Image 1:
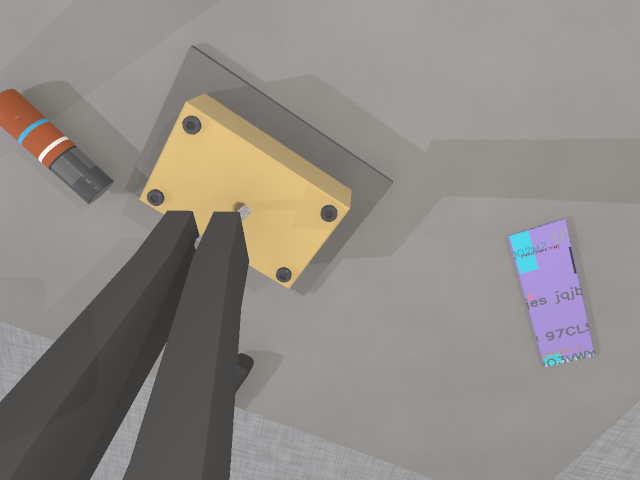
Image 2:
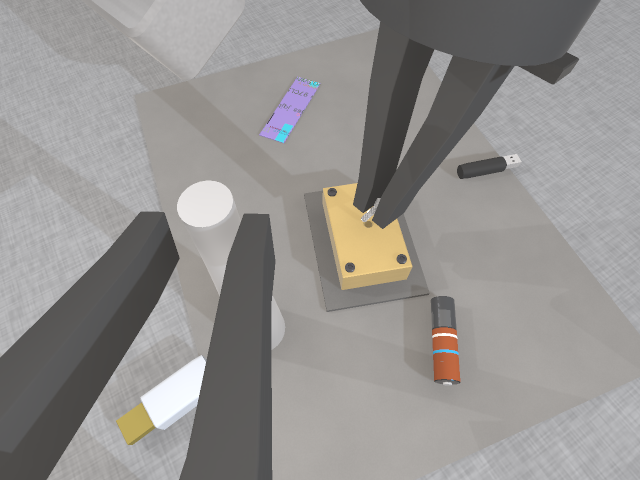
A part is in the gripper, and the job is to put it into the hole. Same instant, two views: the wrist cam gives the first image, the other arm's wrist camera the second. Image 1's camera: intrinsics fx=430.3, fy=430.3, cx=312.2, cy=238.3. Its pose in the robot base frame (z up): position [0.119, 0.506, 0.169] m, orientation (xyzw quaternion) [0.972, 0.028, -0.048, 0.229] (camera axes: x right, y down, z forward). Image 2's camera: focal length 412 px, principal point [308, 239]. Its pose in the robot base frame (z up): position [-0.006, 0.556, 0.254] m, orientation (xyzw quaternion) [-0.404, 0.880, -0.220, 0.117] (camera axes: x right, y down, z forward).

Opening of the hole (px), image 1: [240, 209]
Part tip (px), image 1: [246, 209]
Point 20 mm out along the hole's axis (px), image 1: [224, 232]
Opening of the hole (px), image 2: [368, 223]
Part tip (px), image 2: [363, 219]
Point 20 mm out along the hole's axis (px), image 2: [371, 206]
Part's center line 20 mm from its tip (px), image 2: [376, 207]
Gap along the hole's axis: 2 mm
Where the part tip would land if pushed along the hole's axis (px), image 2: [363, 221]
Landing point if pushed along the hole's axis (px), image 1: [248, 207]
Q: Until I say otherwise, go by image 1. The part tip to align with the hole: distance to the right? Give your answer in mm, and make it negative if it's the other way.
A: -3
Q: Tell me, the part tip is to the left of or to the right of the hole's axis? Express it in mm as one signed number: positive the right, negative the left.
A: 3
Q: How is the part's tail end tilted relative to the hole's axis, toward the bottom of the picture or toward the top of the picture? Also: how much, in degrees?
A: Unclear from this view: probably between 11° up and 17° down. A closer look or another angle would help.
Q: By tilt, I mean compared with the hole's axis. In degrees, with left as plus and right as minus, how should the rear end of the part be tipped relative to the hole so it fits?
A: -18°
